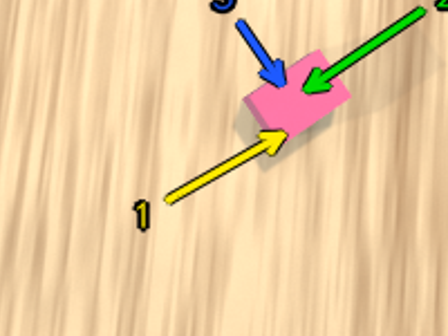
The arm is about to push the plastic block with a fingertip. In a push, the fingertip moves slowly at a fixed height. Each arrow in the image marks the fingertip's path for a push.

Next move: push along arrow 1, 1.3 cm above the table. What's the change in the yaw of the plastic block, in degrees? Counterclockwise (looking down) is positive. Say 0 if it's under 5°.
16
